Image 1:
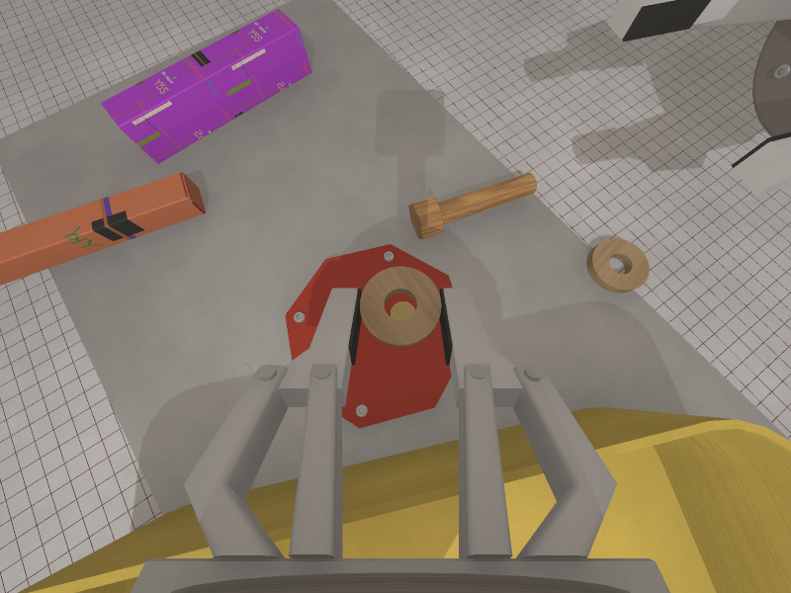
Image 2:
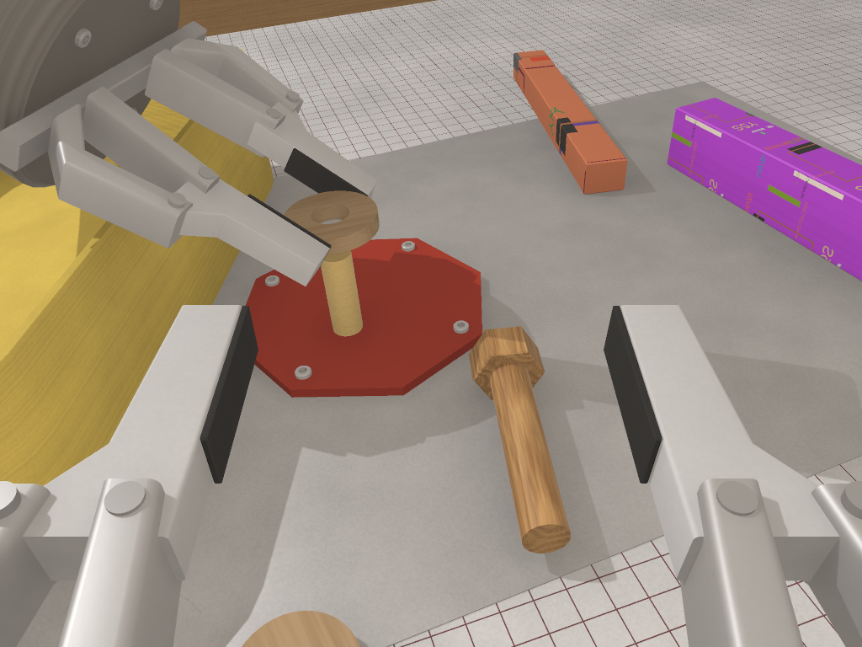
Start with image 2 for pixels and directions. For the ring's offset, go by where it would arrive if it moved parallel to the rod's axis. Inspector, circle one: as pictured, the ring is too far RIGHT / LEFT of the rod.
Right
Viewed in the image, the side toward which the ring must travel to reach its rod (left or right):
Left
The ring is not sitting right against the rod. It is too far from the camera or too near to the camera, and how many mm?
Too far from the camera, by 0.9 mm.
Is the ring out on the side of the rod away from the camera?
Yes
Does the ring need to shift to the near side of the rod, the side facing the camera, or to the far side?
near
